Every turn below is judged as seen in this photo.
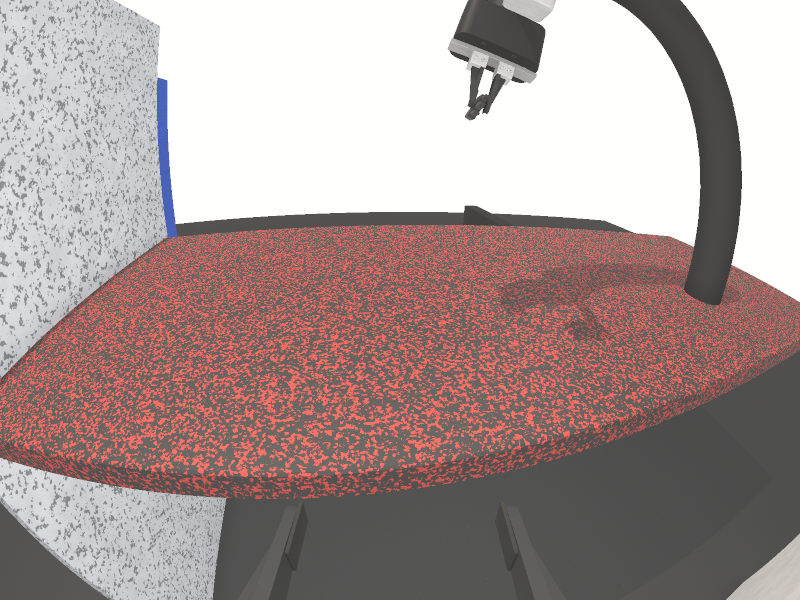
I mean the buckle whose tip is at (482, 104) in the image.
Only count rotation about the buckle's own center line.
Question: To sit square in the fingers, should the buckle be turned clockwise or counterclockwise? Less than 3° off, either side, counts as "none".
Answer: counterclockwise
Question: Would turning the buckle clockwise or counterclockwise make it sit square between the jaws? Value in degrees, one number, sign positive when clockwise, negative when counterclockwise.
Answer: -13
